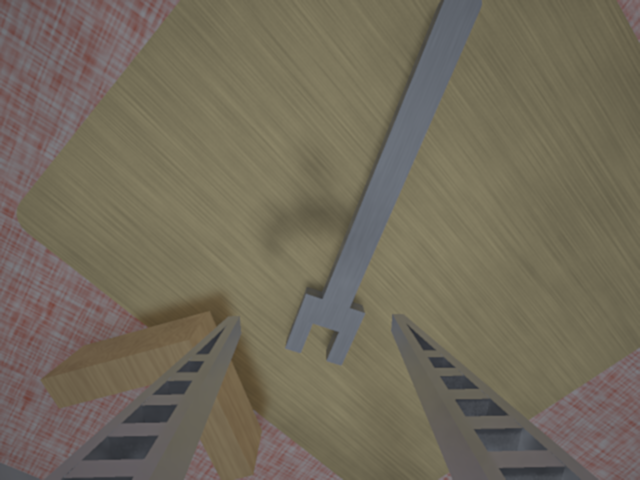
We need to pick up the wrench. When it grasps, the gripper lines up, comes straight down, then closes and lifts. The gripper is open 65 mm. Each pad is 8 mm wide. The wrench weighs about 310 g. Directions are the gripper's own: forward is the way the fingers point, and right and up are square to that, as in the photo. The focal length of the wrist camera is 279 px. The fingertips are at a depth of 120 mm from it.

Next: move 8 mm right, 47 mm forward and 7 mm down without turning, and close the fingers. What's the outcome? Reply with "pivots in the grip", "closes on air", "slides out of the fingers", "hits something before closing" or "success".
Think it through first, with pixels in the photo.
Open fingertips: (275, 290) and (383, 289)
Their height above the table: 5 mm
Way in: clear.
The fingers overlap it by 5 mm from their tips.
Width at the pads: 31 mm
Once gripped, the pads press on it about 20° from head-on.
Weight: about 310 g
Center of mass: (369, 218), 49 mm horizontally from the middle of where it's gripped
That's more twist than the pads can resist.
Answer: pivots in the grip

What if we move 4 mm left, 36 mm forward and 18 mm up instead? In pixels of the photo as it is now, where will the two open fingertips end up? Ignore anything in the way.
(247, 258) and (368, 257)

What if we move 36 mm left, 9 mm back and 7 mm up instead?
(140, 323) and (307, 320)
